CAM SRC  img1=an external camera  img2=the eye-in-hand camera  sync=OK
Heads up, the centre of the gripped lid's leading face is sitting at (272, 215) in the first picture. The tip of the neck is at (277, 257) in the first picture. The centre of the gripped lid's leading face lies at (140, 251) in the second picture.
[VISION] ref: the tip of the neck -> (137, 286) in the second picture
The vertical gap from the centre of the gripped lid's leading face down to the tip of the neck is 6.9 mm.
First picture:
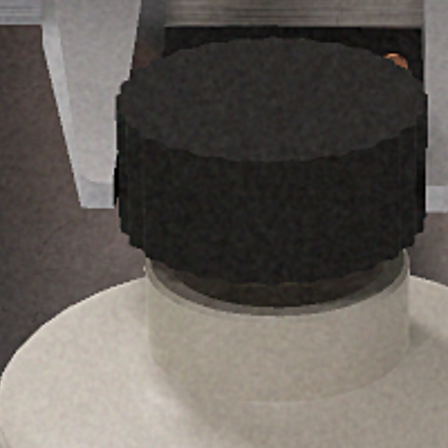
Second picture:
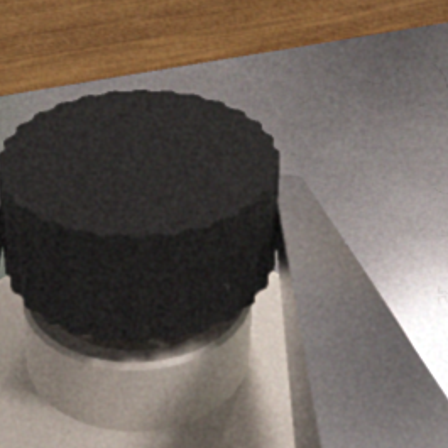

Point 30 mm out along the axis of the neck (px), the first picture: (275, 66)
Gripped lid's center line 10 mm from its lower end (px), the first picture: (272, 152)
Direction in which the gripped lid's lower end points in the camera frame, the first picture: [0.01, 0.93, 0.38]
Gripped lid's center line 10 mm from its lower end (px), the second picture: (139, 200)
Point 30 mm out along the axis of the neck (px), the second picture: (134, 129)
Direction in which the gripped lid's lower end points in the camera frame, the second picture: [0.00, 0.90, 0.43]
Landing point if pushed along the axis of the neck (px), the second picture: (141, 285)
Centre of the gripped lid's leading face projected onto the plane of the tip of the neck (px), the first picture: (272, 257)

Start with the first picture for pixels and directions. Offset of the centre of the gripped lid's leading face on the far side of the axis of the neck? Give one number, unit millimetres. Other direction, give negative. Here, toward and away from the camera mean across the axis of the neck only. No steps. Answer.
0

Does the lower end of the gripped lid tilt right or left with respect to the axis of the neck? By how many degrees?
0°

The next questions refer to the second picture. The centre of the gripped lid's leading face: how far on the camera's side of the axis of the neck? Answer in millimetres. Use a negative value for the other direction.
0

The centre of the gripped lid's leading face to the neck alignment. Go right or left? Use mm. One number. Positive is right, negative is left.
-1

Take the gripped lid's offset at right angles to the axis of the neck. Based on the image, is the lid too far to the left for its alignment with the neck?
No
